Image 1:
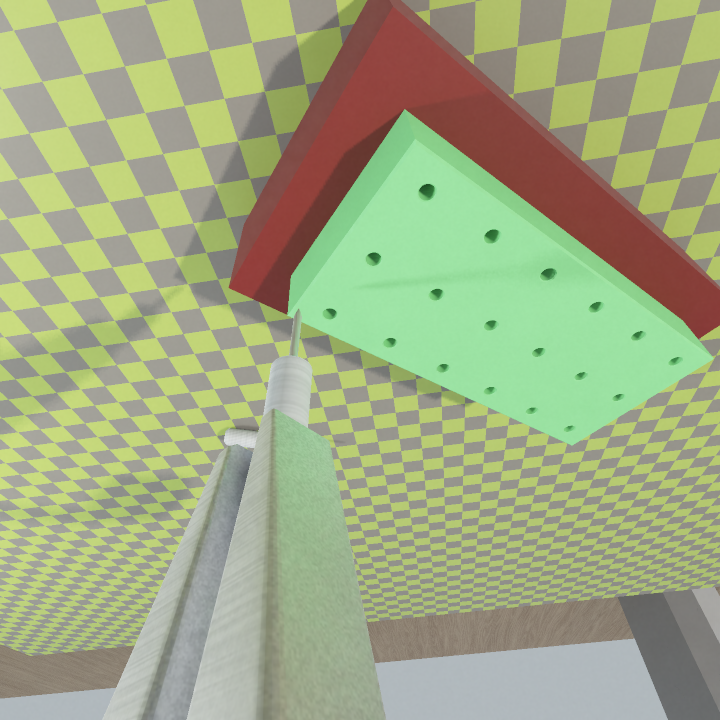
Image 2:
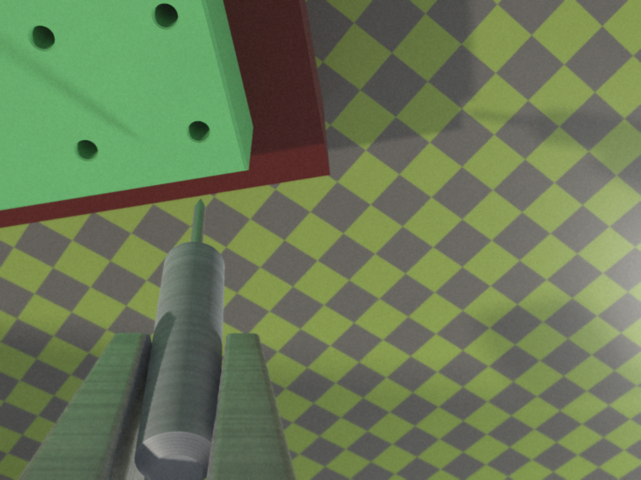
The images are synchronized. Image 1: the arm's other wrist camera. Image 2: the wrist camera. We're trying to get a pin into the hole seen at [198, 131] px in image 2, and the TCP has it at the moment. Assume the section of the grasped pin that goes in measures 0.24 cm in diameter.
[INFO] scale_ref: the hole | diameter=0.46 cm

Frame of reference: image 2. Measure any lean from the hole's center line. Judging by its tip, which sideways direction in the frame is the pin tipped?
Left
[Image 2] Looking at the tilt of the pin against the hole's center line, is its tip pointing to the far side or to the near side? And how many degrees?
Far side, 1°
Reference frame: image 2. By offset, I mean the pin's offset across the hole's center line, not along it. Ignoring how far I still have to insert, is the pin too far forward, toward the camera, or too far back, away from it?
It's too far back.
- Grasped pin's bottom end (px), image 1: (298,308)
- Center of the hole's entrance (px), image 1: (329,314)
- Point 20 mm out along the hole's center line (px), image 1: (330,358)
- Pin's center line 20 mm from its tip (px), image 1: (293,358)
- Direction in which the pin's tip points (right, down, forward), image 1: [-0.01, -0.74, 0.67]
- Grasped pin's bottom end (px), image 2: (200,199)
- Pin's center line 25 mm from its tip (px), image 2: (194,269)
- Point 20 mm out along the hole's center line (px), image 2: (186,177)
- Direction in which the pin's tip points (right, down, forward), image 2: [-0.10, -0.55, 0.83]
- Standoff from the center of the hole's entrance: 7.1 mm
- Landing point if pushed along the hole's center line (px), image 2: (204,182)
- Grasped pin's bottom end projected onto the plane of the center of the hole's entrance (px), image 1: (299,294)
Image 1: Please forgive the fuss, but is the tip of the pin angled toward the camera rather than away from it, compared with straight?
Yes
